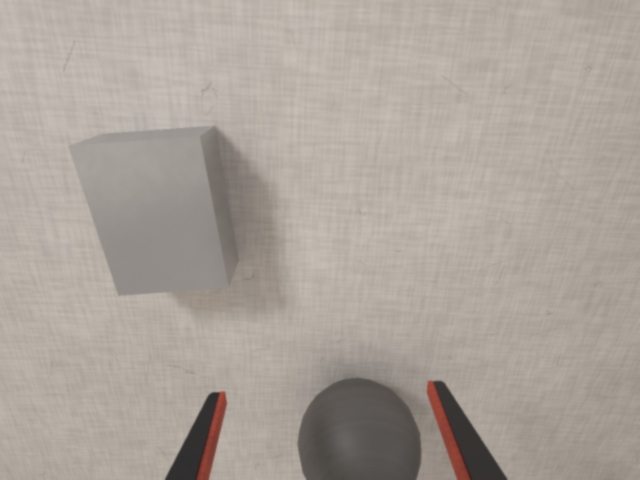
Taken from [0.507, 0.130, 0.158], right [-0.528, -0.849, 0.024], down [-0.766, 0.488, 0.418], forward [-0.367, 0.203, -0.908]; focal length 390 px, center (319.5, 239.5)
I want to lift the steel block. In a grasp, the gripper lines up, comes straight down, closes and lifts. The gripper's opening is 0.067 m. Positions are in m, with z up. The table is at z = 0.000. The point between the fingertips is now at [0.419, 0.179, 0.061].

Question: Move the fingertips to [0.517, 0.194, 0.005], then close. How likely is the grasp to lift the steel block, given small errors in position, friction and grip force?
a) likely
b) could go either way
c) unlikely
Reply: b

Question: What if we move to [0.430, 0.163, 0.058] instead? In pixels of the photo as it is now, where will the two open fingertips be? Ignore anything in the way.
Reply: [246, 350] and [454, 340]

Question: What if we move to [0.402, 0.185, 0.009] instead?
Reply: [258, 338] and [399, 331]
